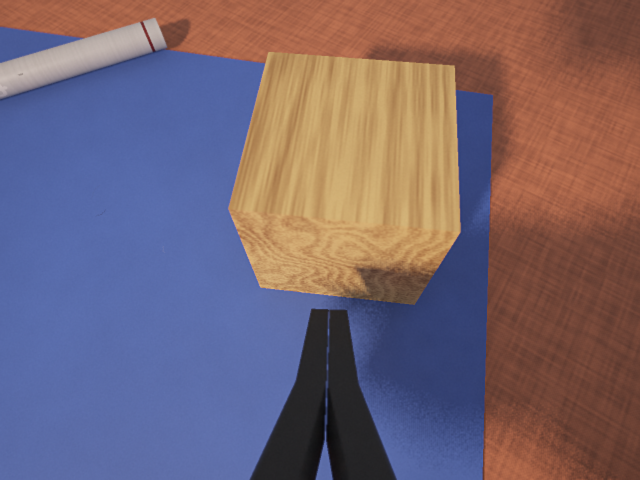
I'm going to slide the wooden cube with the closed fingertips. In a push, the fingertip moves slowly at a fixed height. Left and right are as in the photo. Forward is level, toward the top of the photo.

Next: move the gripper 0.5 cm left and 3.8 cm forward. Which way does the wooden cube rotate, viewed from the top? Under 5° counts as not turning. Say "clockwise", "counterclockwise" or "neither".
clockwise

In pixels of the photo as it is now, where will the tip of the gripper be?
(311, 223)

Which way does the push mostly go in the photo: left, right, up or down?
up

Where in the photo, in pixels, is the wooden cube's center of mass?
(347, 188)
